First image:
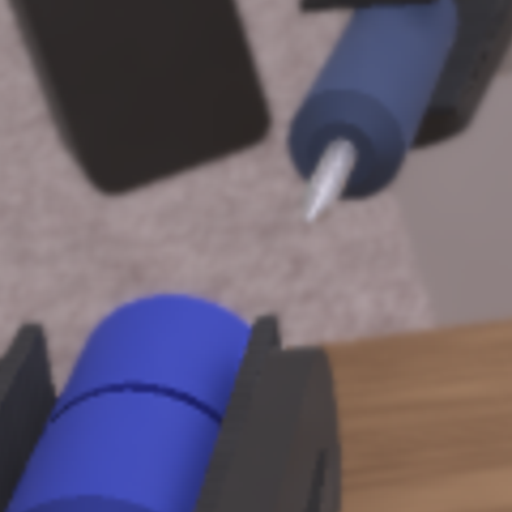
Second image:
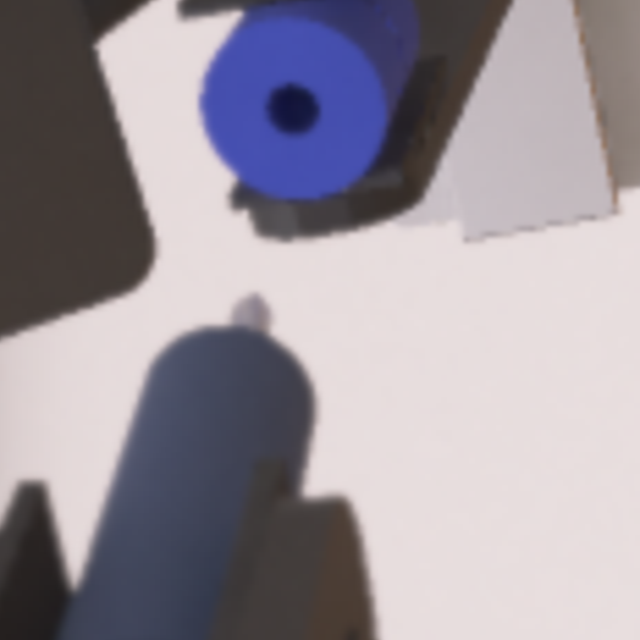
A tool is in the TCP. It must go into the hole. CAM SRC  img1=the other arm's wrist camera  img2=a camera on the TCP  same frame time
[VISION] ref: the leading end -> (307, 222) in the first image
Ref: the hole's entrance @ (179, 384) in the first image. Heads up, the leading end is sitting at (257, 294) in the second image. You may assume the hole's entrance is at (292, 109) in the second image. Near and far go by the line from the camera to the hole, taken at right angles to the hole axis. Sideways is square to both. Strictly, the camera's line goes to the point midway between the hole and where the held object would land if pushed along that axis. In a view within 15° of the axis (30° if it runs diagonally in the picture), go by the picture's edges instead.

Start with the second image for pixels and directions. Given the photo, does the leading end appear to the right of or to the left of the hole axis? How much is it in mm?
Right, 3 mm

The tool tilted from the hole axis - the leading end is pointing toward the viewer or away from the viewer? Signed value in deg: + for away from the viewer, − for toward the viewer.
-1

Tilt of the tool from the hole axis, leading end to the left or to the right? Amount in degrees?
Left, 4°

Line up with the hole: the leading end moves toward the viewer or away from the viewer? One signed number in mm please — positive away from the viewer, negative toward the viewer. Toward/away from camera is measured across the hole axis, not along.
-4
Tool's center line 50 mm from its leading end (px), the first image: (405, 24)
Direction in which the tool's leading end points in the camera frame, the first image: [-0.02, 0.44, -0.90]
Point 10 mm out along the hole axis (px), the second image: (270, 150)
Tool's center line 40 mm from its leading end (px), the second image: (178, 608)
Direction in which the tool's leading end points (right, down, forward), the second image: [-0.09, -0.45, 0.89]
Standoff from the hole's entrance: 24 mm
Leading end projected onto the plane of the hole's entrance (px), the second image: (310, 181)
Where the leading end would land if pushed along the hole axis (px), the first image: (260, 381)

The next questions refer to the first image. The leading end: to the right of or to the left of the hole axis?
Right

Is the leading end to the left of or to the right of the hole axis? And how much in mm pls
Right, 5 mm
